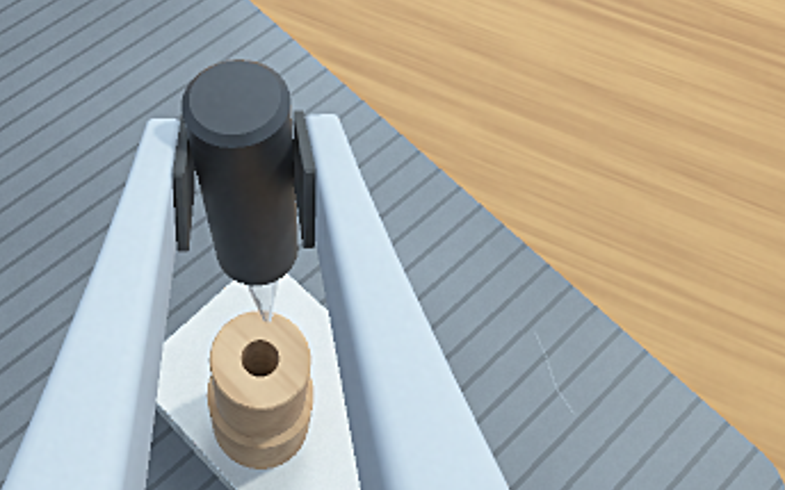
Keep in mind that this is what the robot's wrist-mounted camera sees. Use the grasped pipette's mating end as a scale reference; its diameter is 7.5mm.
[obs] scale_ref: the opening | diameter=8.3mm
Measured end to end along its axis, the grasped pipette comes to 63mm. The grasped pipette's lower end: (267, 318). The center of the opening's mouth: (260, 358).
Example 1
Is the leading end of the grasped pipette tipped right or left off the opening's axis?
right
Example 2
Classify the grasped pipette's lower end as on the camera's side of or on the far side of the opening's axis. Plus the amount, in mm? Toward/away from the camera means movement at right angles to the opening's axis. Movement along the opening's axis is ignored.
camera's side, 6 mm
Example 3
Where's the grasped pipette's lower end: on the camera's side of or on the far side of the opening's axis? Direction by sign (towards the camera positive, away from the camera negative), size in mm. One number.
6
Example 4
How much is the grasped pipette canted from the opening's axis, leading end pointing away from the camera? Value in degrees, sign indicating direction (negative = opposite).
-2
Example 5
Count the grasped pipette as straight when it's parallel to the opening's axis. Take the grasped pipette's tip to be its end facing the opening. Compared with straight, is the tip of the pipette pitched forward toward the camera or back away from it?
The tip is pitched forward toward the camera.
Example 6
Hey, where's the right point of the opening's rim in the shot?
(279, 358)
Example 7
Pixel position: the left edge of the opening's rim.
(241, 358)
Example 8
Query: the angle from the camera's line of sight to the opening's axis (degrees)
18 deg
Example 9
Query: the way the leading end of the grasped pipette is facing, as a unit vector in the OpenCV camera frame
[0.08, 0.53, 0.85]
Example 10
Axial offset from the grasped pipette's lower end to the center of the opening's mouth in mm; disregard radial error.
41 mm
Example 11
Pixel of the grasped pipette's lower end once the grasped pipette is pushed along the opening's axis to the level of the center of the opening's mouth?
(266, 386)
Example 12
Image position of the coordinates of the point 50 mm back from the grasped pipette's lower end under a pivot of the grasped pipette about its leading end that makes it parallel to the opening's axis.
(269, 172)
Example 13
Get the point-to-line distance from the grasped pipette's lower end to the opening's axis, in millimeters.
6 mm
